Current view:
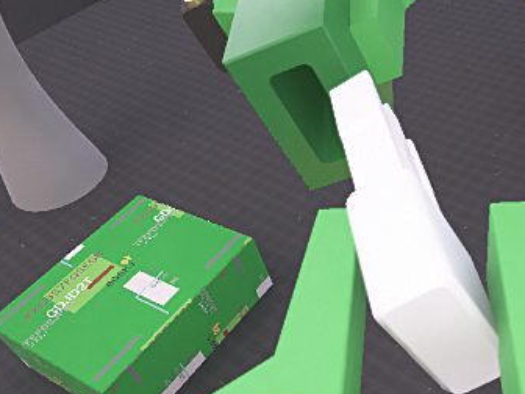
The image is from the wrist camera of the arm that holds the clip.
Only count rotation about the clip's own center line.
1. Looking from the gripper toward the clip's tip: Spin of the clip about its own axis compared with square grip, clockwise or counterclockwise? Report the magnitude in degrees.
Counterclockwise, 24.1°
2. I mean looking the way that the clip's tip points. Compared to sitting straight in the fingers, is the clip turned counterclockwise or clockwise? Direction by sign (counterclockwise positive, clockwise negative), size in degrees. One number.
24.1
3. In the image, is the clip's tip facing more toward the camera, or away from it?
Away
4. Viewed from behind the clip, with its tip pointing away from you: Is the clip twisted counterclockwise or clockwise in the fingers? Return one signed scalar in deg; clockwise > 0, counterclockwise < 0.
-24.1
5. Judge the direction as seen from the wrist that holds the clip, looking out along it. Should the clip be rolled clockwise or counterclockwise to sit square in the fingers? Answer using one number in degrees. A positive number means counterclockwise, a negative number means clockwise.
-24.1
